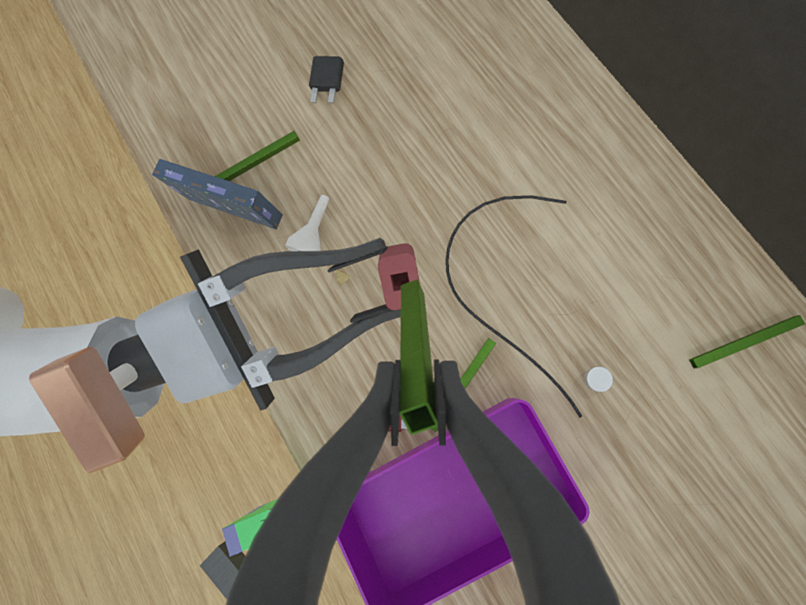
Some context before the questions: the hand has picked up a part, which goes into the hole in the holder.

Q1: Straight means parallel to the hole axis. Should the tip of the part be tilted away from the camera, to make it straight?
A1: Yes
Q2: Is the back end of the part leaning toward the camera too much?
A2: No
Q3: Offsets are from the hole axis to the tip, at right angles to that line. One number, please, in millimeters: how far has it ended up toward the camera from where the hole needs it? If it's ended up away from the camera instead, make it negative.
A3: +1.3 mm
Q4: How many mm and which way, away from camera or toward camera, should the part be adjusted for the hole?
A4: 1.3 mm away from the camera.
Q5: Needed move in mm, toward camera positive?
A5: -1.3 mm
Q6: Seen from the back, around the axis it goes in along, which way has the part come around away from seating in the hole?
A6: Counterclockwise
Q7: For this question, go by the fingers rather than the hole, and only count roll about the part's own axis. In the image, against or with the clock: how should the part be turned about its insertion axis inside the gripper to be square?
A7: with the clock
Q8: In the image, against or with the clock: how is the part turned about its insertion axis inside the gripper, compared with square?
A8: against the clock
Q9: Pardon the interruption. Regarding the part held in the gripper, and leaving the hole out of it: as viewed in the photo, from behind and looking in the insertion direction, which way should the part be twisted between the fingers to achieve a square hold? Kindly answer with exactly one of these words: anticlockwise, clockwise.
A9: clockwise
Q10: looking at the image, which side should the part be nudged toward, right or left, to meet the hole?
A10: left
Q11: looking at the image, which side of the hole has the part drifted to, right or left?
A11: right
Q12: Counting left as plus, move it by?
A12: 6.6 mm
